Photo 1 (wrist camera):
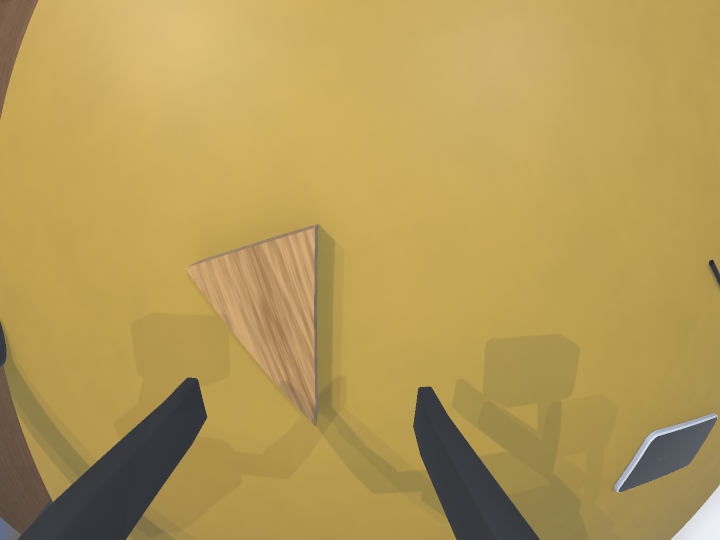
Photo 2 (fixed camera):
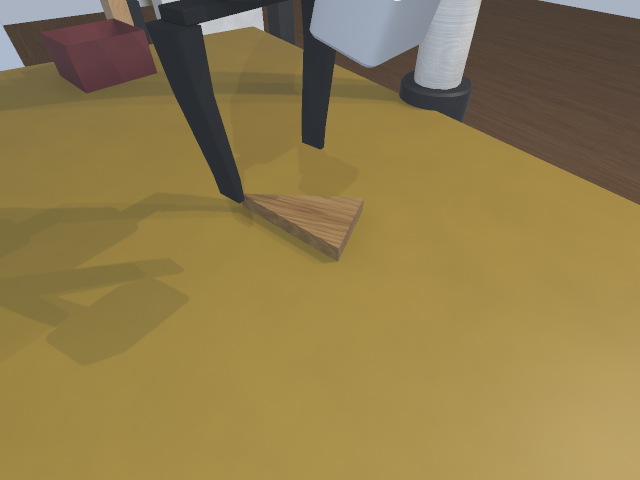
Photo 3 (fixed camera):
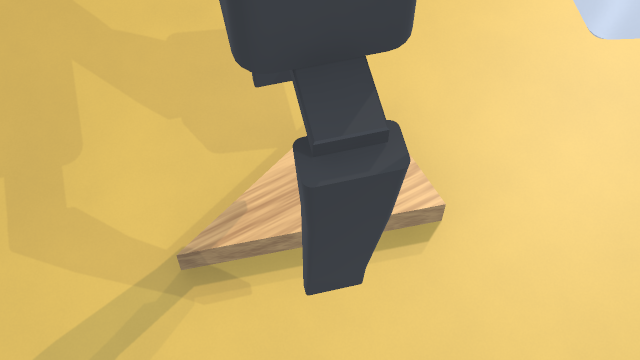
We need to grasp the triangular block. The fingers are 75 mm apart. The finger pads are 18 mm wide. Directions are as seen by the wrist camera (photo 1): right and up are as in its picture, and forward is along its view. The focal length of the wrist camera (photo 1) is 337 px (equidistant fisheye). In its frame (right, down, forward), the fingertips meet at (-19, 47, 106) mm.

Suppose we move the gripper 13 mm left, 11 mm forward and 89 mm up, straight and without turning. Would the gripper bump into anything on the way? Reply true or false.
false
